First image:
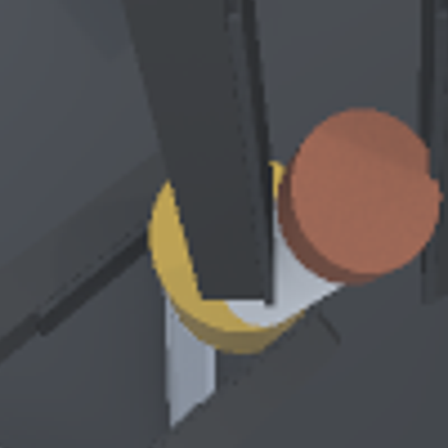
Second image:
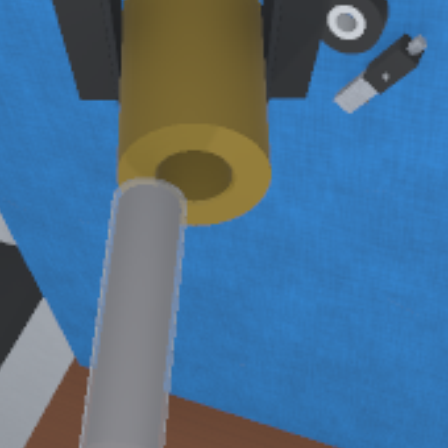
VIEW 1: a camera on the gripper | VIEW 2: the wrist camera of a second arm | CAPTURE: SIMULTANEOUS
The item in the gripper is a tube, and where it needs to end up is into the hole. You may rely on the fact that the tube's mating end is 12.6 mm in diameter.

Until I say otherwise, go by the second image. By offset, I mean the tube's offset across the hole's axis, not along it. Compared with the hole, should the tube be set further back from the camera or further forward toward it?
Further back

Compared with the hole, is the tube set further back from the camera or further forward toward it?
Further forward

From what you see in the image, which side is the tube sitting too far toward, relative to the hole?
The left

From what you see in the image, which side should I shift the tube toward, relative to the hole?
The right

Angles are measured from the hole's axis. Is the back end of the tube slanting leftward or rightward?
It slants leftward.

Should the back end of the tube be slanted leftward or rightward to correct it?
It should be slanted rightward.

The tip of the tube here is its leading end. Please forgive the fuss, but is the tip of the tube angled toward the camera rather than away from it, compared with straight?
Yes
